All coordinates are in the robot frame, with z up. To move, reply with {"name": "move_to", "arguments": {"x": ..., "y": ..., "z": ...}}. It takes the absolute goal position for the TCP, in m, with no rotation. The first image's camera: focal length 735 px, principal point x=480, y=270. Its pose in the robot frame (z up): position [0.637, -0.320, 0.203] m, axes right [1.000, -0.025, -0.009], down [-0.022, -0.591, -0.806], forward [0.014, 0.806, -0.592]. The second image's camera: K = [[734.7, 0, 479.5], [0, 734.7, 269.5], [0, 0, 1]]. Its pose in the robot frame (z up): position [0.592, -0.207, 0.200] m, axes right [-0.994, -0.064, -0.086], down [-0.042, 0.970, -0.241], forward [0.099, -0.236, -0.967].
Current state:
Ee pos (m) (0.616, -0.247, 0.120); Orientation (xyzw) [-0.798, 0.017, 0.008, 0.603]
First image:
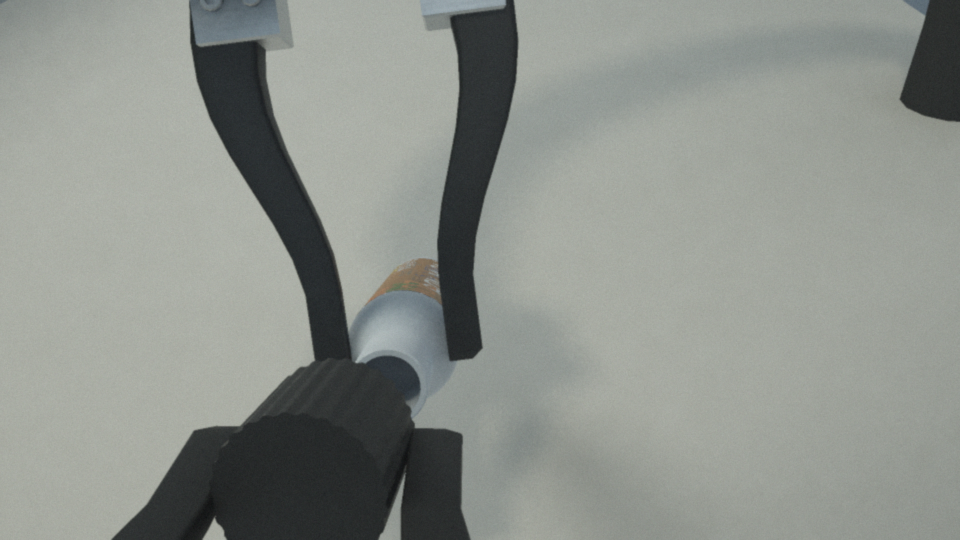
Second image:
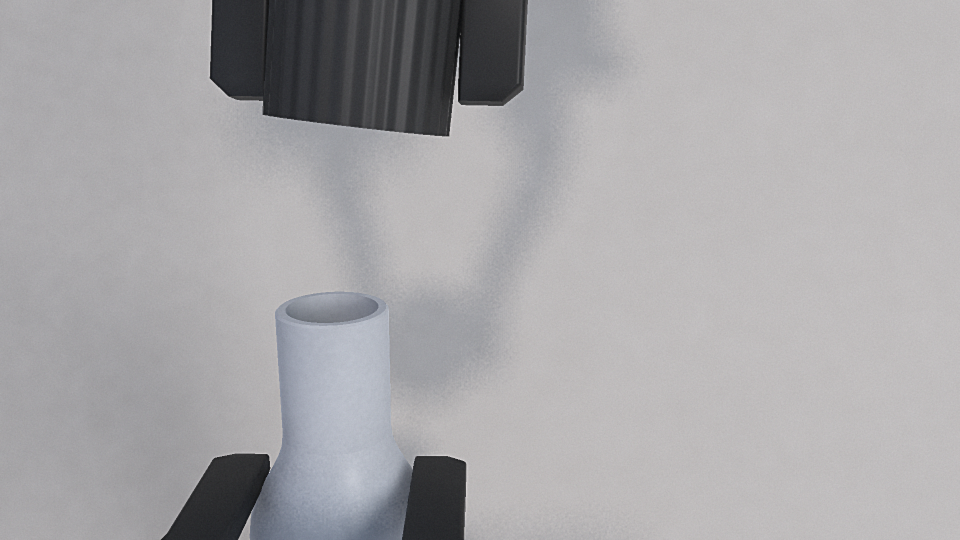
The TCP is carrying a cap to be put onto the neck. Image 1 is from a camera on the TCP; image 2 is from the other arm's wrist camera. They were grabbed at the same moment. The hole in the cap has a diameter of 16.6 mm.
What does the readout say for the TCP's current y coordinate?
-0.247 m

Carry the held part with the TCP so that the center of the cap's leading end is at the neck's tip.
{"name": "move_to", "arguments": {"x": 0.620, "y": -0.226, "z": 0.108}}

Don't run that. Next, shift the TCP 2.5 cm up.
{"name": "move_to", "arguments": {"x": 0.616, "y": -0.247, "z": 0.145}}
